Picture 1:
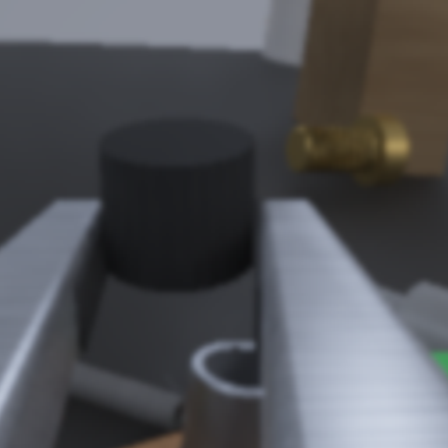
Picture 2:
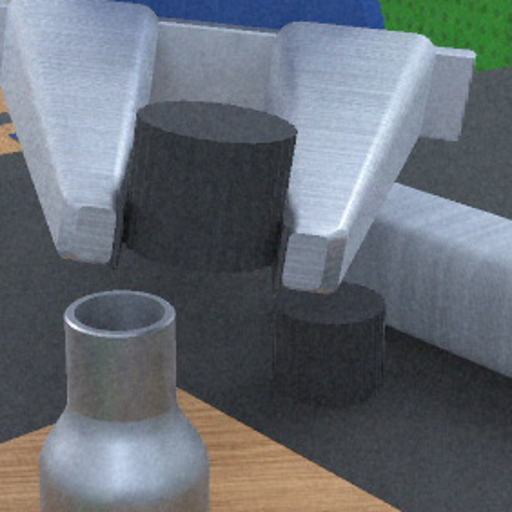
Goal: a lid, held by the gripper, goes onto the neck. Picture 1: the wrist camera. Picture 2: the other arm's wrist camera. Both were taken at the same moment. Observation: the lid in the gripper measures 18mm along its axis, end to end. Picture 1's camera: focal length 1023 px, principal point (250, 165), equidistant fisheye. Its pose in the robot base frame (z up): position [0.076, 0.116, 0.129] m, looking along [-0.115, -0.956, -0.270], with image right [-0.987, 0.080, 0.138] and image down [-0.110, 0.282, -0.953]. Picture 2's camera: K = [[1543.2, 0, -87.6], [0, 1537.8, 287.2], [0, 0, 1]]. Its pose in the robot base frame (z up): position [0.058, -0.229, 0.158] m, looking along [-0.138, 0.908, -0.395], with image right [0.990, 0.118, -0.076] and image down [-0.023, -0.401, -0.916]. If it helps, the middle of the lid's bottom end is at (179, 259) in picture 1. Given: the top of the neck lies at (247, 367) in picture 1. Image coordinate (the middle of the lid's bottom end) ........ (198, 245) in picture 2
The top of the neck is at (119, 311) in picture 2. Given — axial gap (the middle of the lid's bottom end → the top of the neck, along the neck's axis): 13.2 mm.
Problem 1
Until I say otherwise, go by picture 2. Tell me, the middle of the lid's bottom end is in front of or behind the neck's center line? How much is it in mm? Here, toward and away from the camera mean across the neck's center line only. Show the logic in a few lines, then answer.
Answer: Picture 2: lower end at (198, 245), neck at (119, 311)
Picture 1: lower end at (179, 259), neck at (247, 367)
Let g be the gap along the axis, d the offset away from picture 2's camera, and s the offset to the right in picture 2
s ≈ 11.5 mm
In picture 2 it looks 9.2 mm out along the axis: 0.91 g + 0.42 d - 0.01 s = 9.2
In picture 1 it looks 14.0 mm out along the axis: 0.89 g - 0.45 d - 0.06 s = 14.0
Solving: g = 13.2 mm, d = -6.5 mm
Final answer: 6.5 mm in front
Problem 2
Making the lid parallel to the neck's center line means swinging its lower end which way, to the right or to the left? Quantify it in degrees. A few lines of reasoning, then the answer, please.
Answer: Lower end at (198, 245)
10 mm back along its center line: (208, 178)
If it were straight, that would be at (198, 179)
The difference has a component of 10.3 px to the right
At about 7.28 px/mm, that's 10.3 / 7.28 = 1.4 mm
Its top leans asin(1.4 / 10) = 8° that way, so its lower end points to the left
Final answer: 8 degrees right
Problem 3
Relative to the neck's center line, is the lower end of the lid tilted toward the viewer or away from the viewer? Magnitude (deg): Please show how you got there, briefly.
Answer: Lower end at (198, 245)
10 mm back along its center line: (208, 178)
If it were straight, that would be at (198, 179)
The difference has a component of 1.4 px away from the viewer
At about 2.42 px/mm, that's 1.4 / 2.42 = 0.6 mm
Its top leans asin(0.6 / 10) = 3° that way, so its lower end points toward the viewer
Final answer: 3 degrees toward
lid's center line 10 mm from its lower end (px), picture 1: (177, 196)
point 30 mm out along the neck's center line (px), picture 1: (278, 171)
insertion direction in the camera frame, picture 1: [-0.14, 0.95, 0.27]
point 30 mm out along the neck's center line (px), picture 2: (114, 121)
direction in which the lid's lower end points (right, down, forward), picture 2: [-0.07, 0.93, 0.36]
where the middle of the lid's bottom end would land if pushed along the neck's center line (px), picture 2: (198, 329)
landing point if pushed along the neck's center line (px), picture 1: (169, 340)
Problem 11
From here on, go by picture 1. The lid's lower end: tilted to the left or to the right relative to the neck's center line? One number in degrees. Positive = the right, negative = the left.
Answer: 8
